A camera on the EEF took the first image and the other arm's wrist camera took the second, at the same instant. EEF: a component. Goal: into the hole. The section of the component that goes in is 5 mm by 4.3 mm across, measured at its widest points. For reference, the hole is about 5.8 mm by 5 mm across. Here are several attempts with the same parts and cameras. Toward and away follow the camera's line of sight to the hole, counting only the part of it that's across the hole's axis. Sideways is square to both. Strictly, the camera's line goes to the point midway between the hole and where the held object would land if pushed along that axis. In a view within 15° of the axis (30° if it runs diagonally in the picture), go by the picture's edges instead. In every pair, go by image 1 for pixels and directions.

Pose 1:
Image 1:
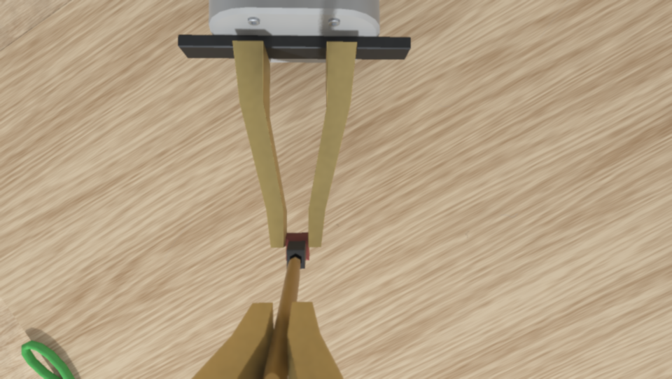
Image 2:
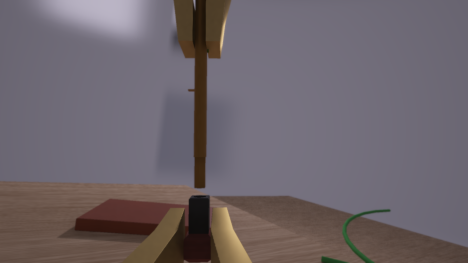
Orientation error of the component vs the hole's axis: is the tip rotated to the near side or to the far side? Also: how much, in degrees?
0.0°
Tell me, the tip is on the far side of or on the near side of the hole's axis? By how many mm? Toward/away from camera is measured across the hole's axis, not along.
0 mm
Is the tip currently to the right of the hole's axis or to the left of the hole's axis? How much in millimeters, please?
0 mm
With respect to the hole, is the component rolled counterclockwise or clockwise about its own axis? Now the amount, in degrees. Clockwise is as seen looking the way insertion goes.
0.0°
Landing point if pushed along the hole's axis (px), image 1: [295, 259]
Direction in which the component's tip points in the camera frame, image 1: [-0.05, -0.16, 0.99]

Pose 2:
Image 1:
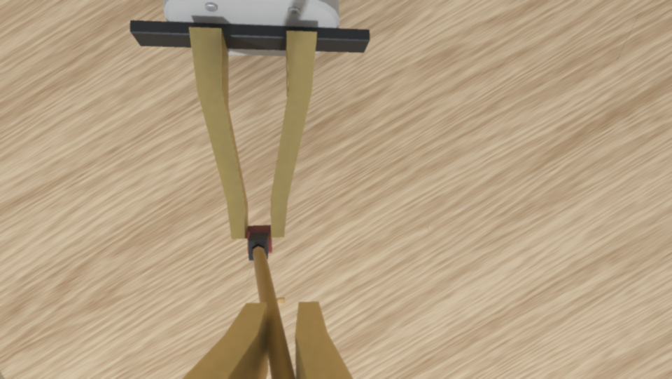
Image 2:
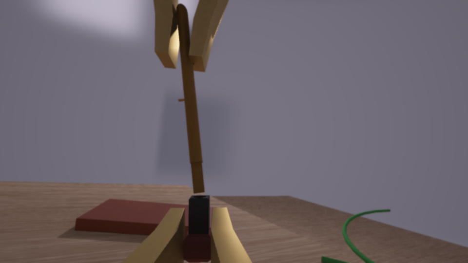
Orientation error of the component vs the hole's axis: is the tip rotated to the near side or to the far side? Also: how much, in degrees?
6.2° to the near side
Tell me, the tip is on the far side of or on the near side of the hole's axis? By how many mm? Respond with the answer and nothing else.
0 mm
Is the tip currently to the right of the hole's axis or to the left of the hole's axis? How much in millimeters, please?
0 mm
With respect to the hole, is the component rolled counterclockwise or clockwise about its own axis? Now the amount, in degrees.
0.0°
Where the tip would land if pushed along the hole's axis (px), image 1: [258, 250]
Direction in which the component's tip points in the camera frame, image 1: [-0.26, -0.25, 0.93]

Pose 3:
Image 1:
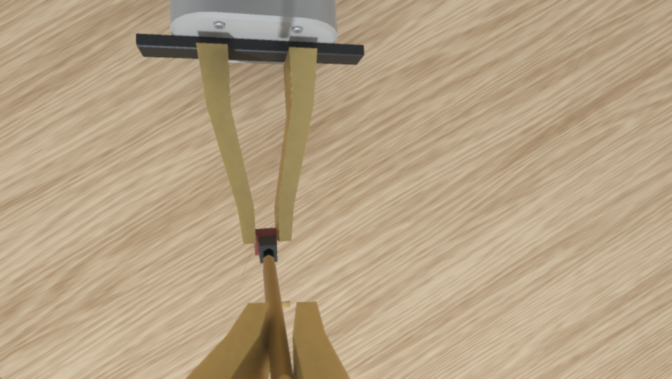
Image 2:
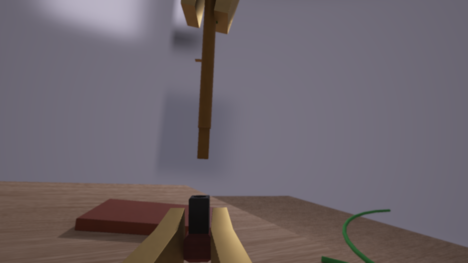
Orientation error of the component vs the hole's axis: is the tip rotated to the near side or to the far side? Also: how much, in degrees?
0.5° to the far side
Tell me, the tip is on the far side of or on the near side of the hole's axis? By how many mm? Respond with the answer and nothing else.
3 mm to the near side
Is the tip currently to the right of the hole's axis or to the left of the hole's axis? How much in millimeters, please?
1 mm left
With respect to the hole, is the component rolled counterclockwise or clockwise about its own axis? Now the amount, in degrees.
0.0°
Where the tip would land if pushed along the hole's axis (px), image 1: [265, 248]
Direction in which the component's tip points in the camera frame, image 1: [-0.21, -0.18, 0.96]

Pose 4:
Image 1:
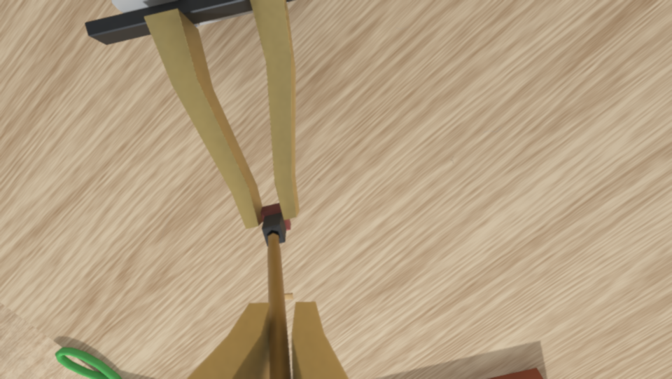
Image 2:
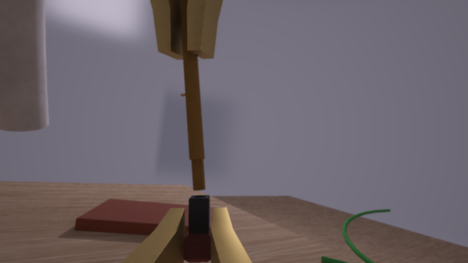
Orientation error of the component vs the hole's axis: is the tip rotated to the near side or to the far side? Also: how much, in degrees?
0.7° to the near side
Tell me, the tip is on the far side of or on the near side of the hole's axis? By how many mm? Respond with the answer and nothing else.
0 mm
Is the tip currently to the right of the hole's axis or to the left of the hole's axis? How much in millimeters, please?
0 mm
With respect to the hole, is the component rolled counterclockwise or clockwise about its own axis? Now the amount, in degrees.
13.3° clockwise
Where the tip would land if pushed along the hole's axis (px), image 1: [273, 235]
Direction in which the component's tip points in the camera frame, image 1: [-0.17, -0.34, 0.92]

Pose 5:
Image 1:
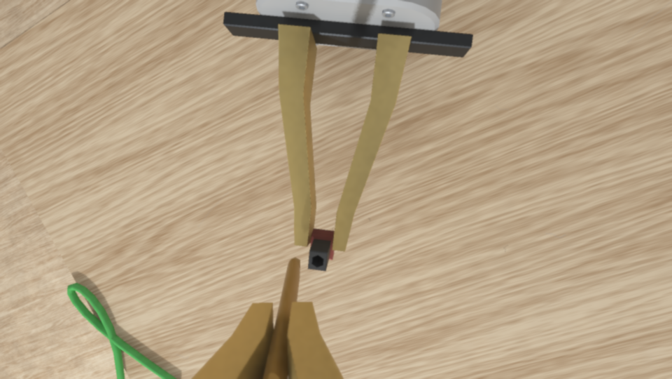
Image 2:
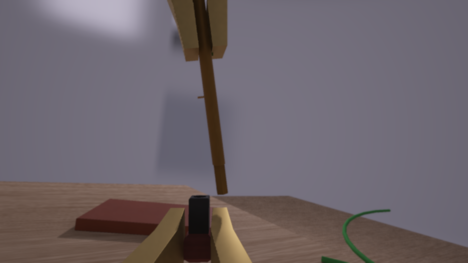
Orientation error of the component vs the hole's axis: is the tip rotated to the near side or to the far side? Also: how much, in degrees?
7.7° to the far side
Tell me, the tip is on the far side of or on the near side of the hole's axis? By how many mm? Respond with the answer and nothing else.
4 mm to the far side
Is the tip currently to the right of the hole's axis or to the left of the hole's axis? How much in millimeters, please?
8 mm left
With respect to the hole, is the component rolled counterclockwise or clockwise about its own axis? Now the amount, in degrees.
5.7° counterclockwise
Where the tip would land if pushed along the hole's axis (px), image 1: [295, 261]
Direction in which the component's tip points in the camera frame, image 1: [-0.05, -0.16, 0.99]

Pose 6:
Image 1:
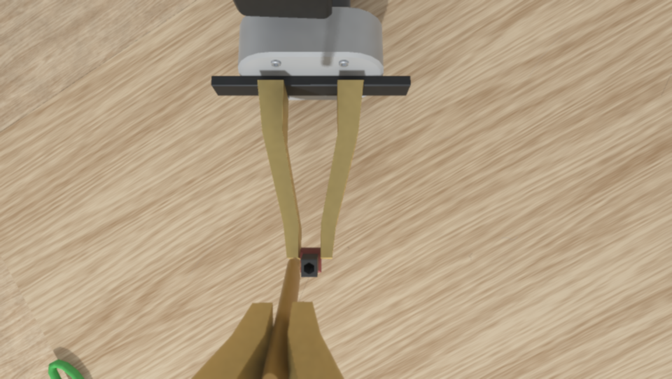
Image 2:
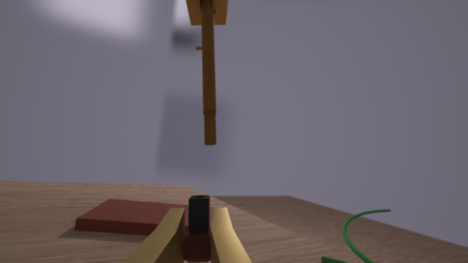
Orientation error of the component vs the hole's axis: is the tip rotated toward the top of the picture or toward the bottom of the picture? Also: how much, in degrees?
7.1° up
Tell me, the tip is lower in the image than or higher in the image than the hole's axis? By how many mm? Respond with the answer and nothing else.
7 mm higher
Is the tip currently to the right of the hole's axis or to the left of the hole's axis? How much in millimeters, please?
5 mm left
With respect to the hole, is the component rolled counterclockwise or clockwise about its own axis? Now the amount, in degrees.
5.5° counterclockwise
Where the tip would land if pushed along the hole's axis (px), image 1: [299, 252]
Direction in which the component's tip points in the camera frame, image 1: [-0.05, -0.16, 0.99]
